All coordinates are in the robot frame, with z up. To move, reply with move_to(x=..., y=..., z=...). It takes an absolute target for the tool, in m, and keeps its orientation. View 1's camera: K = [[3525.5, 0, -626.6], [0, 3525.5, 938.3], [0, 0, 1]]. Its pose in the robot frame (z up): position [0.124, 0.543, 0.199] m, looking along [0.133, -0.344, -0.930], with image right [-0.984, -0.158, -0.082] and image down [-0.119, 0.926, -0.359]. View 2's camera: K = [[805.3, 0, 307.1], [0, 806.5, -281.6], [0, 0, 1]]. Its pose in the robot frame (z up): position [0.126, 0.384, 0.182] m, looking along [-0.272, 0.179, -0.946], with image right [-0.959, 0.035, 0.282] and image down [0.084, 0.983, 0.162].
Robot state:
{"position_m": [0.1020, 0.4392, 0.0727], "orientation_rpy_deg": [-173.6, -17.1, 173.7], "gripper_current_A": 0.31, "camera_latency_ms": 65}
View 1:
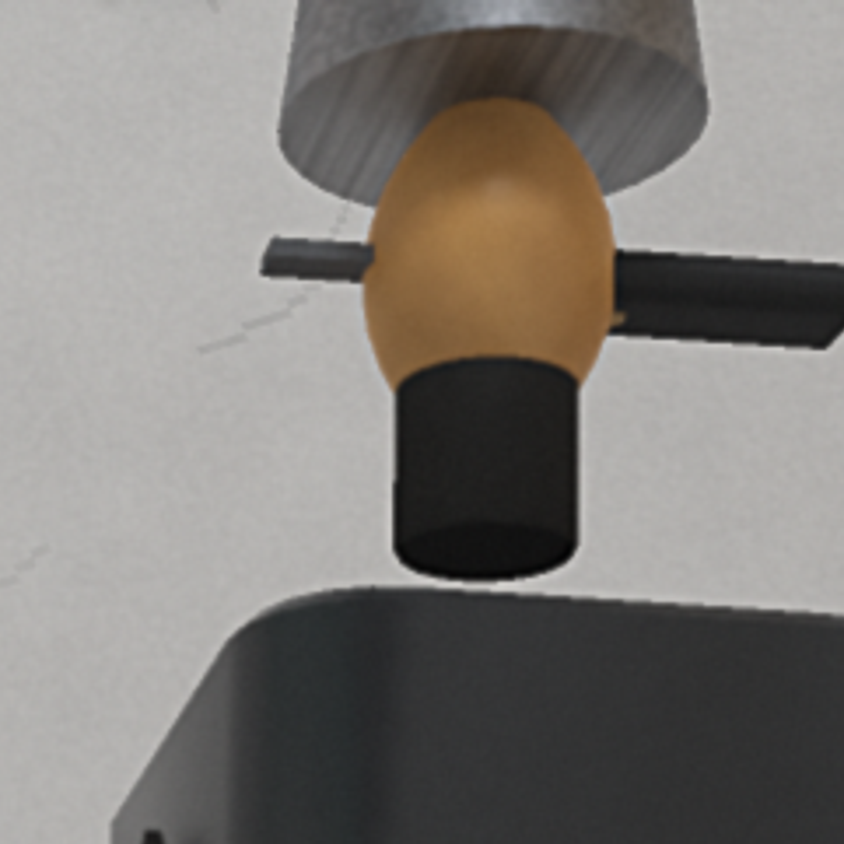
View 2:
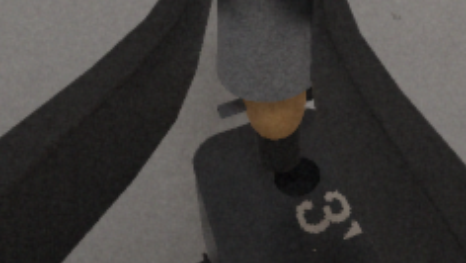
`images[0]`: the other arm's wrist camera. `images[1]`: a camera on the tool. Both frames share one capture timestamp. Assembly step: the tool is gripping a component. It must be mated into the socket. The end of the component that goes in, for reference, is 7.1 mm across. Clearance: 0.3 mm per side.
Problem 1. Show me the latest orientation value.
[-173.6, -17.1, 173.7]
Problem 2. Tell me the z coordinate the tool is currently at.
0.0727
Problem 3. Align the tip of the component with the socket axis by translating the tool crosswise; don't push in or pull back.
move_to(x=0.0991, y=0.4387, z=0.0703)
